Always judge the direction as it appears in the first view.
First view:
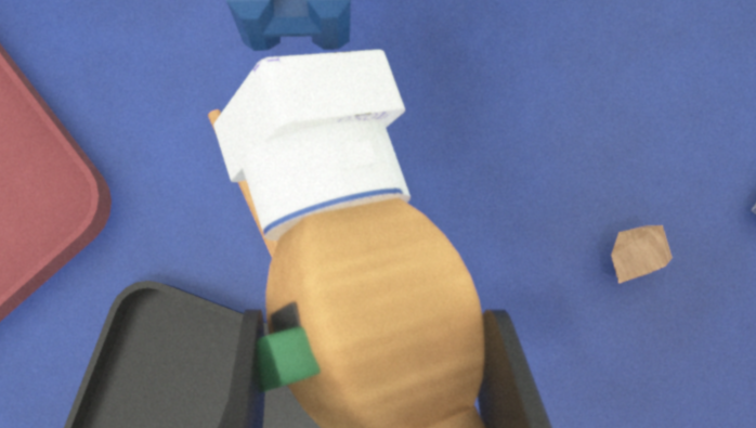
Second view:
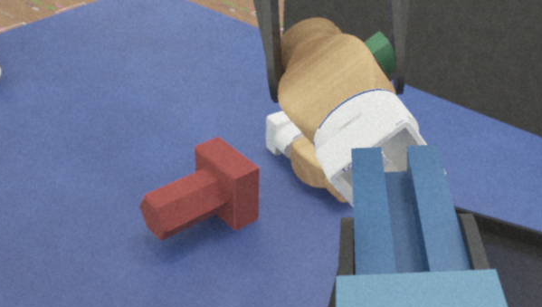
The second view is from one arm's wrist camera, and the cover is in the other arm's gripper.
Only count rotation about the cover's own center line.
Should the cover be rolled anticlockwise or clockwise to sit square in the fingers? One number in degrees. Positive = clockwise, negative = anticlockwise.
-28

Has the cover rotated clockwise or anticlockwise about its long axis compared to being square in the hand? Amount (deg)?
28° clockwise
